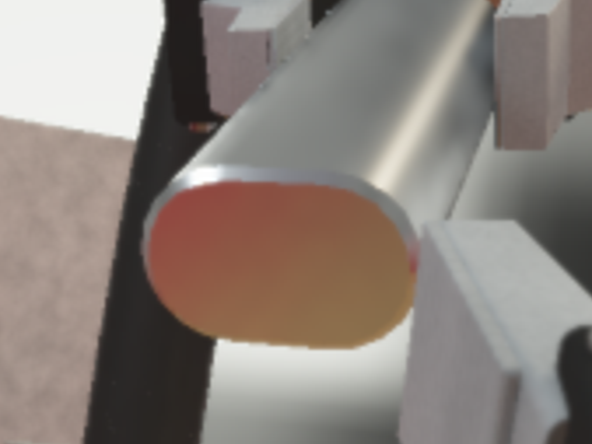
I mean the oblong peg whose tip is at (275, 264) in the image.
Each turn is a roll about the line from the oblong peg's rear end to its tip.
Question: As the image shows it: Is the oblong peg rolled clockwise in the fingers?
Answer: yes
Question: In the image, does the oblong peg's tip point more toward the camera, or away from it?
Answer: toward
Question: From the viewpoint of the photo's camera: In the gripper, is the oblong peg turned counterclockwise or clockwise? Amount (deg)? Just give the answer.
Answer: clockwise, 3°
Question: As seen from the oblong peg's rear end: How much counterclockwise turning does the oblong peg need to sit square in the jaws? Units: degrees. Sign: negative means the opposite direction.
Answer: -3
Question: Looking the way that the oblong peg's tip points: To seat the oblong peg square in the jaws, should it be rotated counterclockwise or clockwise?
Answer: clockwise
